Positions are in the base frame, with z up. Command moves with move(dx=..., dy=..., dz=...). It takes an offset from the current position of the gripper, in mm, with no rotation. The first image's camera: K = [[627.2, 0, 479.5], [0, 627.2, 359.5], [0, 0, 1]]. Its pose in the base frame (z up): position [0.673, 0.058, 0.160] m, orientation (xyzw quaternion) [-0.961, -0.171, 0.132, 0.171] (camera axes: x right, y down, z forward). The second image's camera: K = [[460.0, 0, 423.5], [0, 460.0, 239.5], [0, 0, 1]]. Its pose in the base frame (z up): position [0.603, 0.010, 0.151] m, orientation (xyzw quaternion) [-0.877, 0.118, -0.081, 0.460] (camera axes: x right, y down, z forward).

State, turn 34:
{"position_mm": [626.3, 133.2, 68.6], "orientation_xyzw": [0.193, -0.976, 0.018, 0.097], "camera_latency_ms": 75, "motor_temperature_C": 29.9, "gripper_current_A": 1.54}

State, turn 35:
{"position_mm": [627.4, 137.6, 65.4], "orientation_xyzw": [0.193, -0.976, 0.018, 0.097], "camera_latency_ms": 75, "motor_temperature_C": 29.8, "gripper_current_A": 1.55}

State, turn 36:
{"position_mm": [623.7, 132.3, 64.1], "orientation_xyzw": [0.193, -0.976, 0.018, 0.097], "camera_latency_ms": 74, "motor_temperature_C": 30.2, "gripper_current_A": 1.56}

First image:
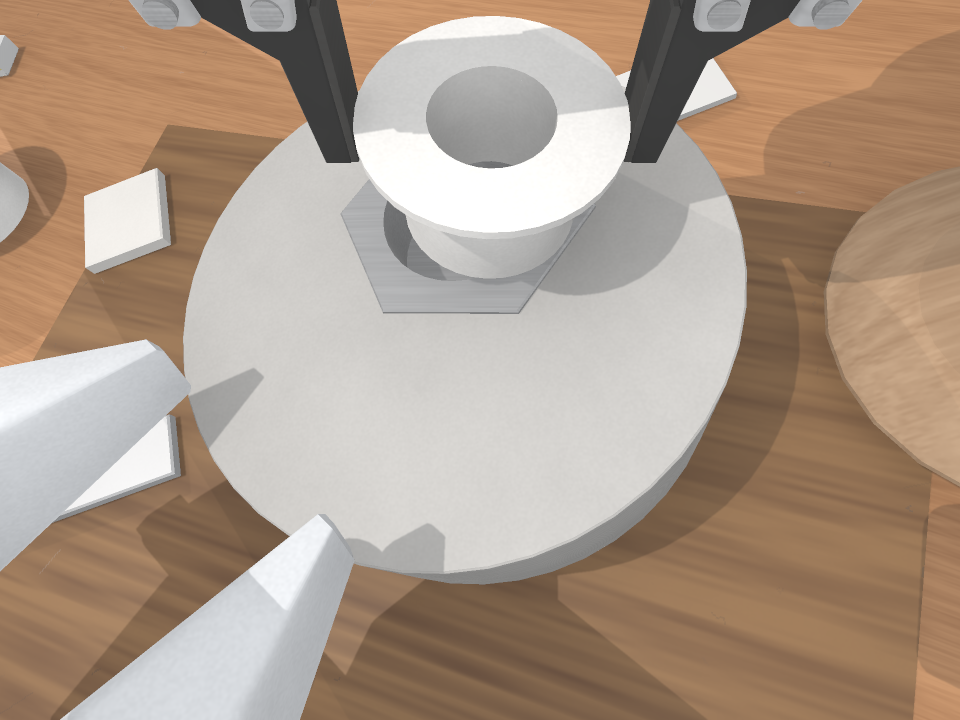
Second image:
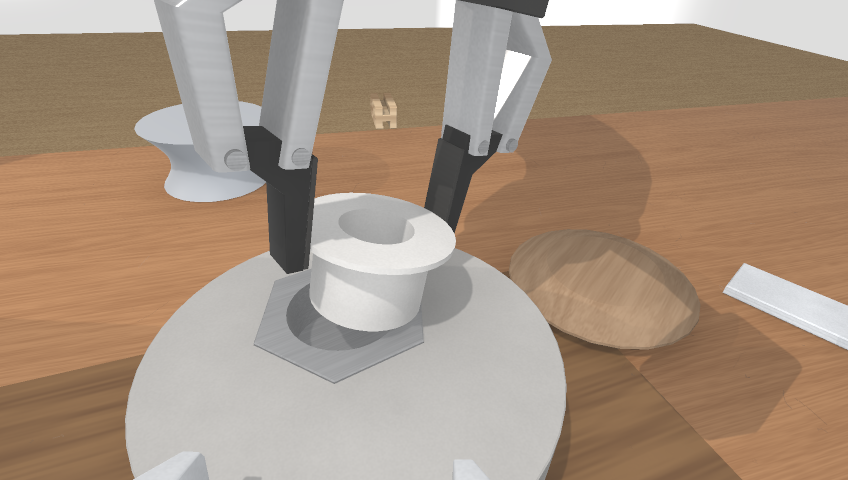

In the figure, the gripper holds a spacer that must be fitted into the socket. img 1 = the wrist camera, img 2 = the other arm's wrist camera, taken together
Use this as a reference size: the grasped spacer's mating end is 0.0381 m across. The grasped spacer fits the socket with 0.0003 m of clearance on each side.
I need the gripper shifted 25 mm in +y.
move(dx=0.0, dy=25.0, dz=0.0)
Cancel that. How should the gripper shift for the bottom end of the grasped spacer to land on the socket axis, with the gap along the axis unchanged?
move(dx=-7.9, dy=-0.2, dz=0.0)
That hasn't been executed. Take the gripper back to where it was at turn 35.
move(dx=3.7, dy=5.3, dz=1.3)
